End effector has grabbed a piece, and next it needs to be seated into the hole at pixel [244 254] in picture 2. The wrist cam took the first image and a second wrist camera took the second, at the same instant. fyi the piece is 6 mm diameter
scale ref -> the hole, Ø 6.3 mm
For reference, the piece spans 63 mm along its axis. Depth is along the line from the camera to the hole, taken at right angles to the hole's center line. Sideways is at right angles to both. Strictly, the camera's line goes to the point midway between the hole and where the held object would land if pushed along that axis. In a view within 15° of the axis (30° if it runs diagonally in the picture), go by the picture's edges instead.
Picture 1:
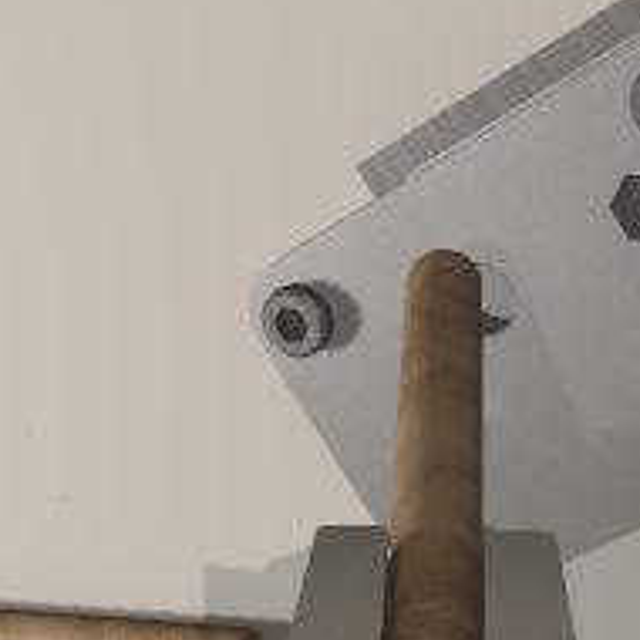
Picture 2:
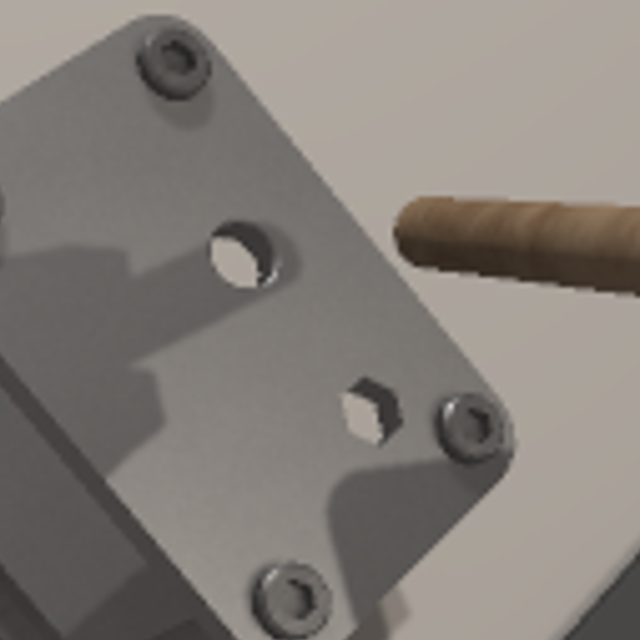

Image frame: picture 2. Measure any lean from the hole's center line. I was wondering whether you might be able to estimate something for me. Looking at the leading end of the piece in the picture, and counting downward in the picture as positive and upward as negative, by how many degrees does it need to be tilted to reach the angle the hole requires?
+17°
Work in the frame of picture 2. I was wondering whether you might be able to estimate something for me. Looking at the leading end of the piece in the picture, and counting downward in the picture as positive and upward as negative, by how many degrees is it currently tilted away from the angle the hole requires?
-17°
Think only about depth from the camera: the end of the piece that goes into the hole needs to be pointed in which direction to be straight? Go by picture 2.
Toward the camera
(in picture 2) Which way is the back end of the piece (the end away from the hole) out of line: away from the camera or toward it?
Toward it
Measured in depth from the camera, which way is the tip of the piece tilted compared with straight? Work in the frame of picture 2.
Away from the camera
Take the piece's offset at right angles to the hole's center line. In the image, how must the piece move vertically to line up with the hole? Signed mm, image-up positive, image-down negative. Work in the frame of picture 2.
+8 mm
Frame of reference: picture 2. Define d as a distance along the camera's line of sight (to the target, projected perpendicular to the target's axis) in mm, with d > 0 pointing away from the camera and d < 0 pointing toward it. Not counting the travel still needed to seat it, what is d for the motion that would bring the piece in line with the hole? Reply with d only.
-4
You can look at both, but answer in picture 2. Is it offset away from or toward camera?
Away
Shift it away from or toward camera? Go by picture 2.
Toward
